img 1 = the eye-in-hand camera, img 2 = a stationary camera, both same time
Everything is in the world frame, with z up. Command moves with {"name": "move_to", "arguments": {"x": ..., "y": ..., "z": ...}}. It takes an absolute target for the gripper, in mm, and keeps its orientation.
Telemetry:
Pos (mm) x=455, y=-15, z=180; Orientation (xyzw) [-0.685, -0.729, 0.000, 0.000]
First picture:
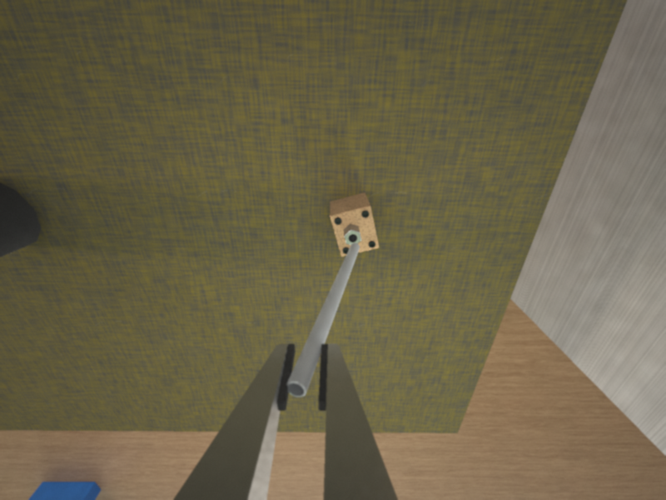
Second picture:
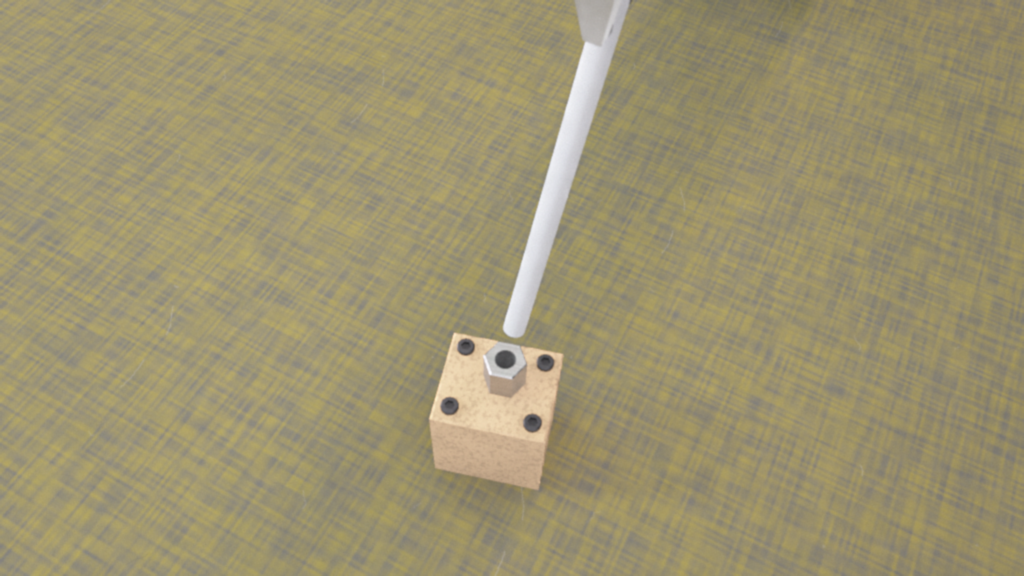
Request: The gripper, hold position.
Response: {"name": "move_to", "arguments": {"x": 455, "y": -15, "z": 180}}
